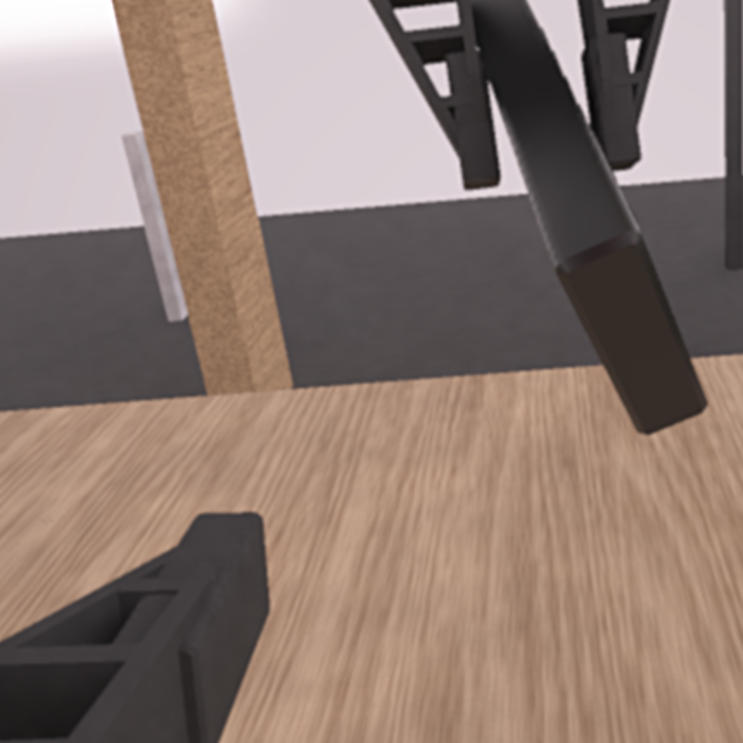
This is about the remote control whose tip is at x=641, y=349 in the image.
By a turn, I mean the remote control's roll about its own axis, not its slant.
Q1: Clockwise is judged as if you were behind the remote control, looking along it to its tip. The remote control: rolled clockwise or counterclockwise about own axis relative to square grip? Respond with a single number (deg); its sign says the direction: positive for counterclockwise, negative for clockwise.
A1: -18
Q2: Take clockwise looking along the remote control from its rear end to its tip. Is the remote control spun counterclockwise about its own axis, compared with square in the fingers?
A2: no
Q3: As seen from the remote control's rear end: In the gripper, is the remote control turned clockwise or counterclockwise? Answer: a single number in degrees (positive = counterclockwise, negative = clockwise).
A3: -18
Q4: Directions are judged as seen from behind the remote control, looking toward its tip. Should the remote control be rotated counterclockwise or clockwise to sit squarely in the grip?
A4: counterclockwise
